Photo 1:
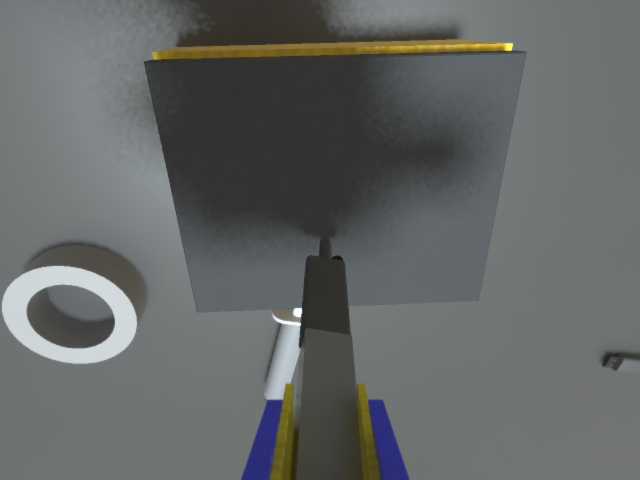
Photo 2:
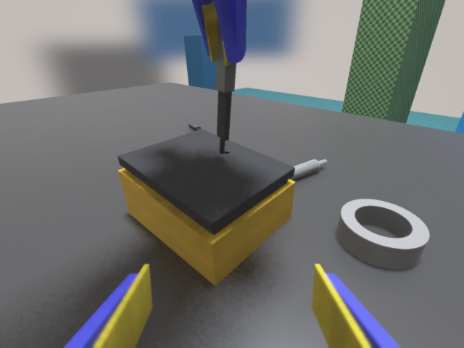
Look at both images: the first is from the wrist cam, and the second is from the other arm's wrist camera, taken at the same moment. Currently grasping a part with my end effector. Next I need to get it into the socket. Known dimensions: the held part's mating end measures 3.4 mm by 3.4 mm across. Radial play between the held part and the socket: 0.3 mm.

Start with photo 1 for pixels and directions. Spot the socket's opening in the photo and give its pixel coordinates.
[336, 261]

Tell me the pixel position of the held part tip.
[325, 243]

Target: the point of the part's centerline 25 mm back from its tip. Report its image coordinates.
[325, 293]

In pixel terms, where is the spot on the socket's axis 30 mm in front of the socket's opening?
[344, 324]

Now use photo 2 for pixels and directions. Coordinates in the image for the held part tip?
[221, 153]

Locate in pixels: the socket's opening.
[226, 152]

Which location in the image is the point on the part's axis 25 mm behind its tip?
[223, 118]

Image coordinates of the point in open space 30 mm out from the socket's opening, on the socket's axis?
[227, 112]

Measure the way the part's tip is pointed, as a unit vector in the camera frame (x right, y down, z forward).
[-0.07, 0.84, 0.55]

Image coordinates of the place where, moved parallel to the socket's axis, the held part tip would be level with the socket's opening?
[221, 158]

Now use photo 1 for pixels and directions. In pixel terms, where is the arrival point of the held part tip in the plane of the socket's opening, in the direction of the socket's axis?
[324, 237]

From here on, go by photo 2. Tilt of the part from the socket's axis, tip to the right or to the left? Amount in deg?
2° left

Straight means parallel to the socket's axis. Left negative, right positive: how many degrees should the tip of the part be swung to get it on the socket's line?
2°

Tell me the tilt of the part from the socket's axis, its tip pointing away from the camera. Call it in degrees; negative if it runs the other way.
2

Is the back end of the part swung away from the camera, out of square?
No

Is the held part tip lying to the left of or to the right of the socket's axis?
left

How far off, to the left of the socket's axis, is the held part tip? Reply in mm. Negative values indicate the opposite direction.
3.4

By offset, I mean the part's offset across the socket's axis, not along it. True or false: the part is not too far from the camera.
True
